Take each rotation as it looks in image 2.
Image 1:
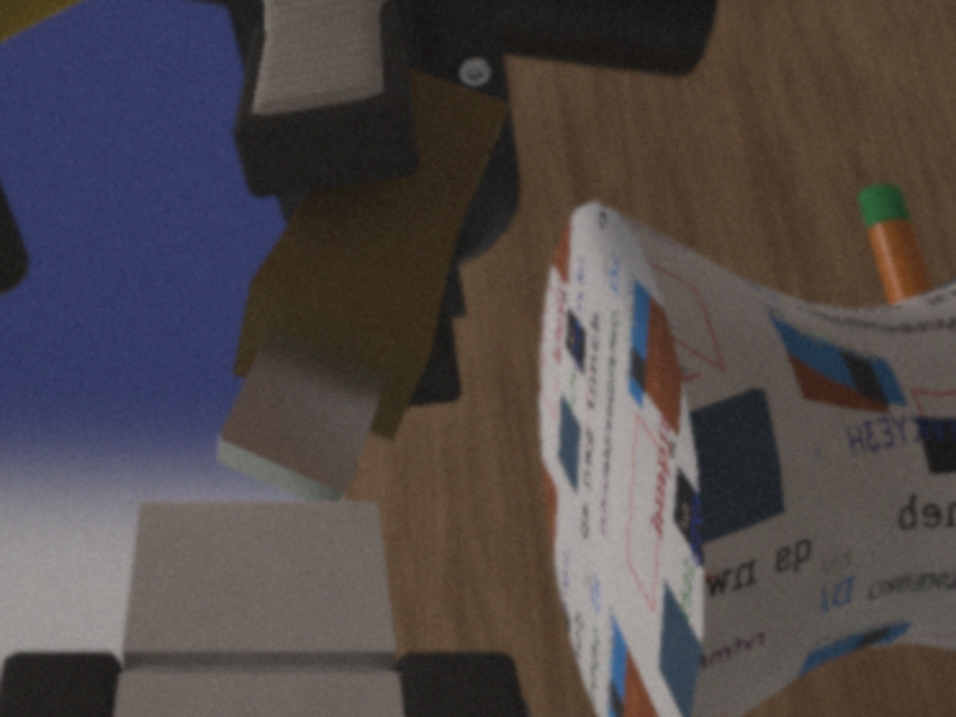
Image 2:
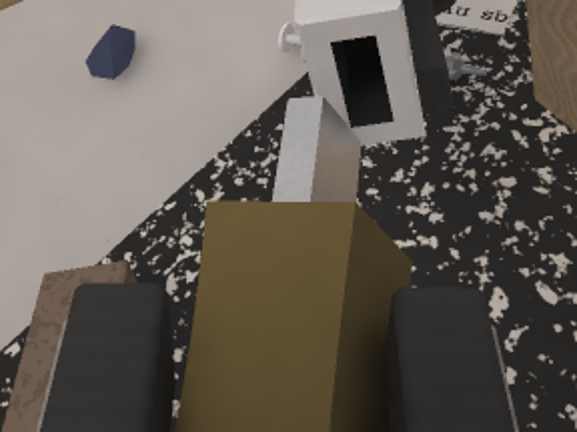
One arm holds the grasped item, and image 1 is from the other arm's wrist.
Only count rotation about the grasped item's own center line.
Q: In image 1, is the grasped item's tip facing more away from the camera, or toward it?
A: Toward
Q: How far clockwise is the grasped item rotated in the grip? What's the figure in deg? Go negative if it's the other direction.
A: -25
